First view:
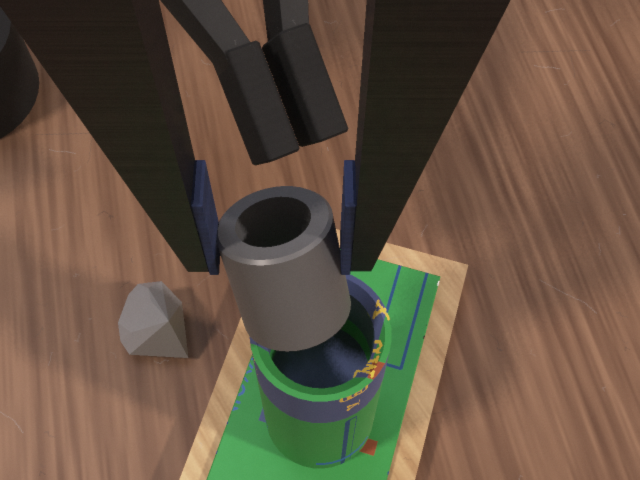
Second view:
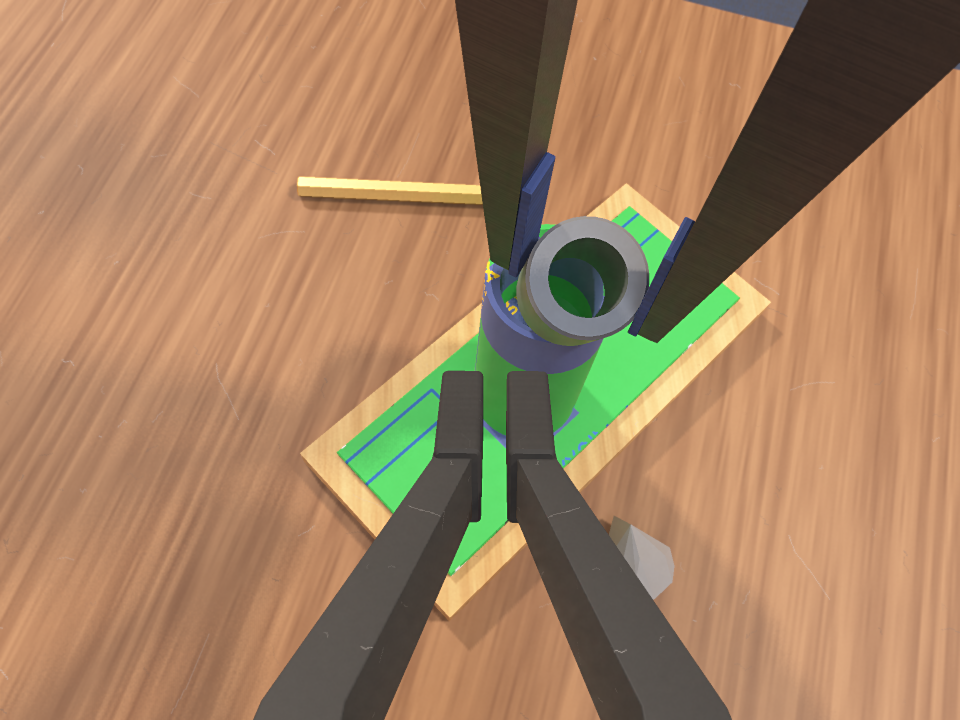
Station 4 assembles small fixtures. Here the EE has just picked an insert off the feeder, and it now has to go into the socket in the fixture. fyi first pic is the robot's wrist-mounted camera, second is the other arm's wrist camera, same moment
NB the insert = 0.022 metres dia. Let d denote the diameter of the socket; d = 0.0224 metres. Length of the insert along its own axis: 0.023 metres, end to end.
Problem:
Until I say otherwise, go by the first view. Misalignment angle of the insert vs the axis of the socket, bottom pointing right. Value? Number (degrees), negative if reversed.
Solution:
9
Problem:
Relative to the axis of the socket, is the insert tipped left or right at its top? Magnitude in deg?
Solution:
Left, 9 deg
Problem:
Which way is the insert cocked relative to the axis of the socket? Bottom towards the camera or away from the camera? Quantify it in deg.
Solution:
Towards, 21 deg
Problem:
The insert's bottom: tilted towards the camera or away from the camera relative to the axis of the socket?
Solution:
Towards
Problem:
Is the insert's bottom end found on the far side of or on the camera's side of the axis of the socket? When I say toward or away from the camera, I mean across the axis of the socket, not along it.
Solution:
Far side
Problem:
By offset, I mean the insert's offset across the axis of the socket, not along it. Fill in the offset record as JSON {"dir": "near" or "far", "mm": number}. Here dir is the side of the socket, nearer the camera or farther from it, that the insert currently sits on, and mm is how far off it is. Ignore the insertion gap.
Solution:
{"dir": "far", "mm": 3}
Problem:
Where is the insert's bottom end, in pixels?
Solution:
(296, 309)
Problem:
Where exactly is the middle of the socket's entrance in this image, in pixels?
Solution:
(320, 332)
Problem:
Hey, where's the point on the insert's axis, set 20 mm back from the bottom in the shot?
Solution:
(276, 234)
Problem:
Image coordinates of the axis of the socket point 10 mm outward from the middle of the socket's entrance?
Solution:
(320, 313)
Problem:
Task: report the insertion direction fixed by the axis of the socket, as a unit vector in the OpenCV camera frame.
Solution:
[0.00, 0.46, 0.89]
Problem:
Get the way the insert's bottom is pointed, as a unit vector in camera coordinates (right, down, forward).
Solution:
[0.17, 0.74, 0.65]
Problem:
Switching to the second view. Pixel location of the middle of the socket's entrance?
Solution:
(553, 281)
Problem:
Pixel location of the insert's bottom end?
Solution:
(570, 292)
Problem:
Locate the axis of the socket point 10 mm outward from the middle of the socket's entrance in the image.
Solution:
(559, 256)
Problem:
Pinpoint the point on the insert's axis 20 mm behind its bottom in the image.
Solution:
(585, 280)
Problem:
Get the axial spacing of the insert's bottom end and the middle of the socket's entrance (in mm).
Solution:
5 mm
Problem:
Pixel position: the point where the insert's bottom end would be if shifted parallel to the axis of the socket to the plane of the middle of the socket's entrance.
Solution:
(566, 302)
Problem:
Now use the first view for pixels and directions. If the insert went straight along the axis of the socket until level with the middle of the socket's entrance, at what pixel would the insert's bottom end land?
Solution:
(297, 317)
